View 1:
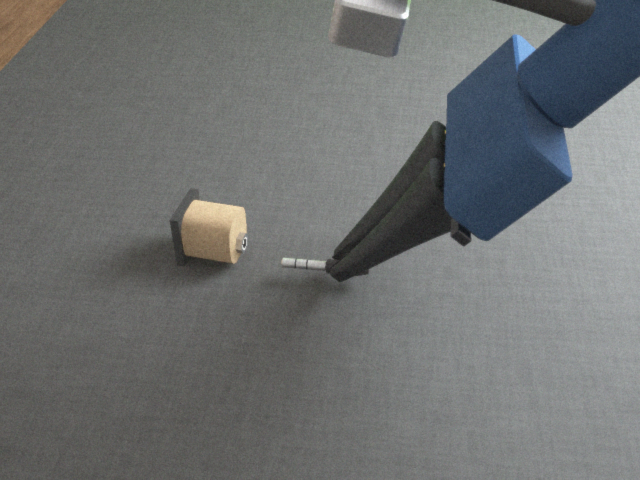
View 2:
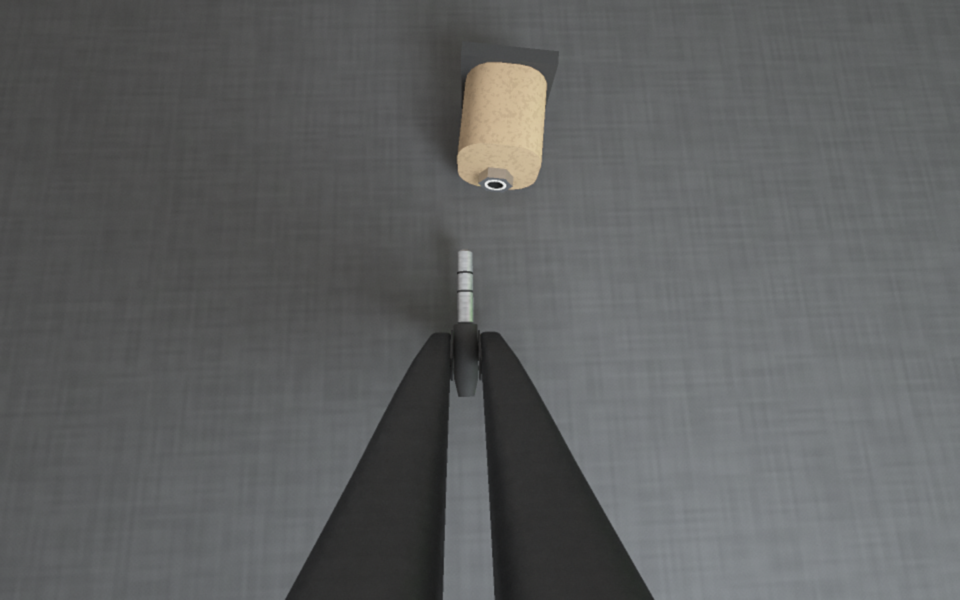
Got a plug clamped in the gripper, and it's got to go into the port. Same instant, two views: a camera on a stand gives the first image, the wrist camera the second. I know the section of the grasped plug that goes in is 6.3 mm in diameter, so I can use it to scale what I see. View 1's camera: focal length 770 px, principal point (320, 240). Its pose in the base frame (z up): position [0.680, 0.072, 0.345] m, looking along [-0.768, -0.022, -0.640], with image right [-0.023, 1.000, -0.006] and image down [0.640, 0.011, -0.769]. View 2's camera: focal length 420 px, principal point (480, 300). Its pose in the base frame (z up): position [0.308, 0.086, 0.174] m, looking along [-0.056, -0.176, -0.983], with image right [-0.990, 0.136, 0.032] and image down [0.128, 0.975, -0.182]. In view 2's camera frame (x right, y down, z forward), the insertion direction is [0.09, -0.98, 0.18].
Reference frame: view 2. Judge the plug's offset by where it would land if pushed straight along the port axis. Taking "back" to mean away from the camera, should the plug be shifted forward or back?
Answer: forward
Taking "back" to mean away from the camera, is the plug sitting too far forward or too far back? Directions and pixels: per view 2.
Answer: too far back
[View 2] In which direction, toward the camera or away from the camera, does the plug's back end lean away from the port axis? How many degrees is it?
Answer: 0.5 degrees toward
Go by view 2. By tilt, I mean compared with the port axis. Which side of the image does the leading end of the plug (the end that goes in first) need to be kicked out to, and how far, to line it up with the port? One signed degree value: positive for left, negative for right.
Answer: -6.2°
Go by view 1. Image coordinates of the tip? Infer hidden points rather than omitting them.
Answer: (281, 262)
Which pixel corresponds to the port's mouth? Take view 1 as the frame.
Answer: (244, 243)
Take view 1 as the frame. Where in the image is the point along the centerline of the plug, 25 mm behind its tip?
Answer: (319, 265)
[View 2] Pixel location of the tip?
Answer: (464, 251)
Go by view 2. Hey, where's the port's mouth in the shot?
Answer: (495, 185)
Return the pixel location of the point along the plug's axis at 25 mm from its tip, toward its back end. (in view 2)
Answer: (465, 312)
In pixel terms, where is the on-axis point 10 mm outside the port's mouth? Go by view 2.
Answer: (493, 207)
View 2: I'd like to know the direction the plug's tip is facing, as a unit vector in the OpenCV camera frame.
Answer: [-0.02, -0.98, 0.19]
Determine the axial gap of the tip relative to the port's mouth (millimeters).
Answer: 28.7
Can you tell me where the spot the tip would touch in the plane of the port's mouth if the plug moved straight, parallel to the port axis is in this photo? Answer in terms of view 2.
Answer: (471, 185)
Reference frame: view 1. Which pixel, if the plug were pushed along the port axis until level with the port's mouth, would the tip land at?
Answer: (240, 255)
